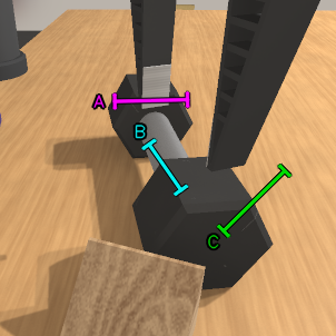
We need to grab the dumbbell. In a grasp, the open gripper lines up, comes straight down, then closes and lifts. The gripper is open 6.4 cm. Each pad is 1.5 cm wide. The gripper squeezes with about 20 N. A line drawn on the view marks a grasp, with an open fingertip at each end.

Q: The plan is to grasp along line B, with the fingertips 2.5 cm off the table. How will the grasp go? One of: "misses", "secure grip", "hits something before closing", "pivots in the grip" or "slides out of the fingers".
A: hits something before closing
